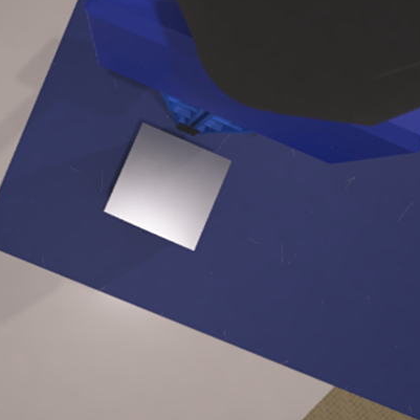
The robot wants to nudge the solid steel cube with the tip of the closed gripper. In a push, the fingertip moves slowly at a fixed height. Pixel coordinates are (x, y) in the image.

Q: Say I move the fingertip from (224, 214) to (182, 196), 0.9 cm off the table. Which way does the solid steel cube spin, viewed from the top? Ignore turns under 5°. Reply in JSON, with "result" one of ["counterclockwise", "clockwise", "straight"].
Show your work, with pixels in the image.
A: In the image, it goes mostly left.
The center of mass is at (163, 186).
The push's line passes through the center of mass.
Pushing left, through the center of mass, slides it with almost no turn.
Answer: {"result": "straight"}
